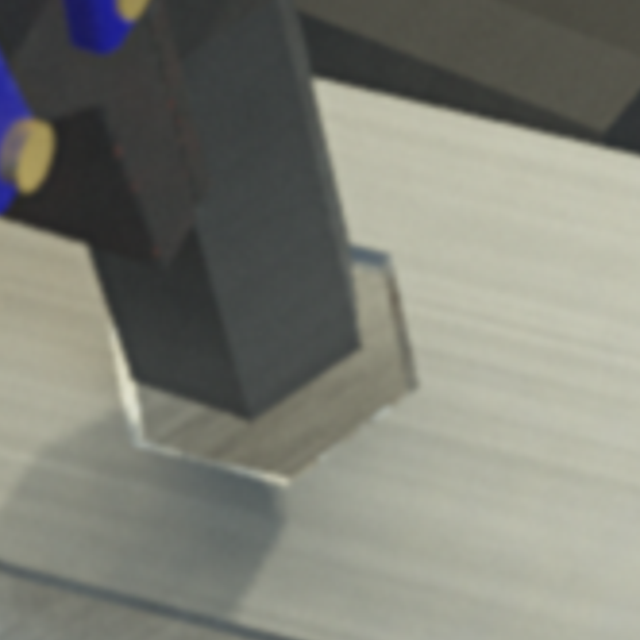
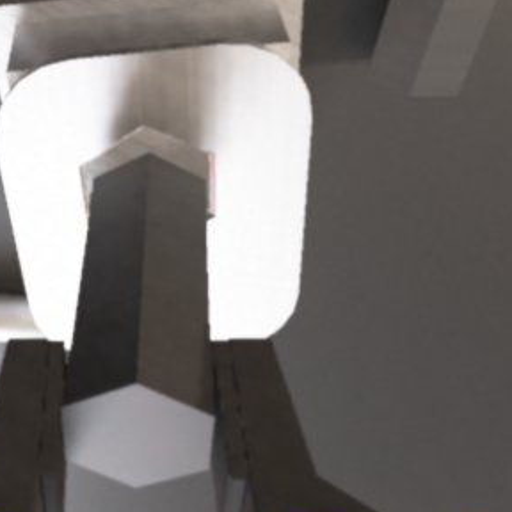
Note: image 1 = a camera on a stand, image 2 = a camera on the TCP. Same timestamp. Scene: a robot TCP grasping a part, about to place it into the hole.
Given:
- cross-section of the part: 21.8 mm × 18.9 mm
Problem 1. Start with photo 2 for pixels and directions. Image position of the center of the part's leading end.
(148, 204)
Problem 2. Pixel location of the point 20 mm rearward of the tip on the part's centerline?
(144, 283)
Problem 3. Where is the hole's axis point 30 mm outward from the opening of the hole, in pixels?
(155, 308)
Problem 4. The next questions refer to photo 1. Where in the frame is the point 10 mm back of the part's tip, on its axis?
(222, 243)
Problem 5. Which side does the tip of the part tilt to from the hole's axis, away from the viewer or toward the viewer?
Away
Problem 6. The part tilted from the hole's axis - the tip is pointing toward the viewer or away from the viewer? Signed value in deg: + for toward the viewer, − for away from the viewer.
-3.5
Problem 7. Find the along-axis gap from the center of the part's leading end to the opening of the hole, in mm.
5.4 mm
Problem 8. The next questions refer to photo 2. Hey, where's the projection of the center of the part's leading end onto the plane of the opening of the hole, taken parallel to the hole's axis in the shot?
(147, 186)
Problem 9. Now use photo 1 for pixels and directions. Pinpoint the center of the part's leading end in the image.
(240, 307)
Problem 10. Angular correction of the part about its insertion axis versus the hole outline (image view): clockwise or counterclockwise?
counterclockwise
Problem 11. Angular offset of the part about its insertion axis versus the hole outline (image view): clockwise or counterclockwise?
clockwise
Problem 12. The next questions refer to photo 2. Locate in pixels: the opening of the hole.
(148, 192)
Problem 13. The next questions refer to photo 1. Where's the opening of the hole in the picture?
(262, 347)
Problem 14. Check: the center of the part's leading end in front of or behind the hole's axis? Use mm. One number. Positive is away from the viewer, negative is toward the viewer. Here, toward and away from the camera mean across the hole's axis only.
0.5
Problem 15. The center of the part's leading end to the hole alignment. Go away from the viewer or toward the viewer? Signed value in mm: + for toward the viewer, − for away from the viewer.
0.5
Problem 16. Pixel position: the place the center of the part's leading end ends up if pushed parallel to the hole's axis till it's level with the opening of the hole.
(248, 345)
